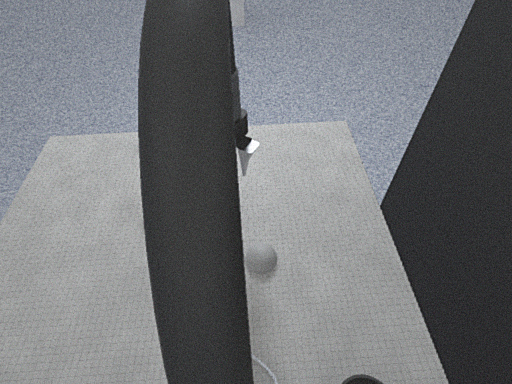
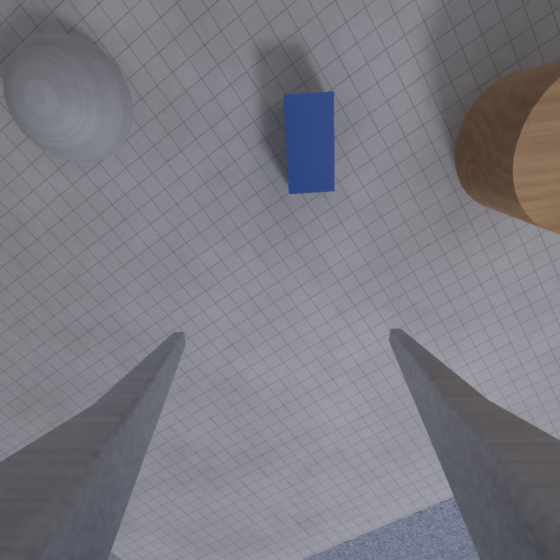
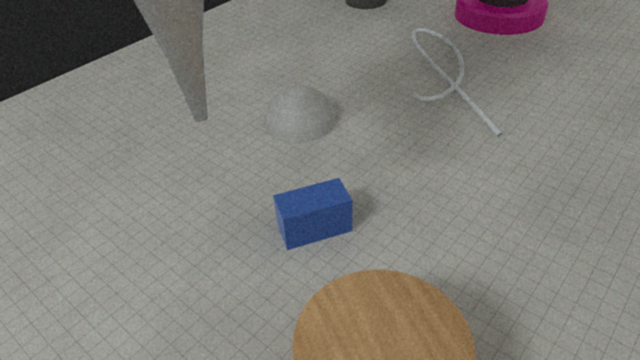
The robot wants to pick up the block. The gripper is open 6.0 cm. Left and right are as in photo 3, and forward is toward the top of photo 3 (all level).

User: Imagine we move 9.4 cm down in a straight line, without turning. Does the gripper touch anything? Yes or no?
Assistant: No
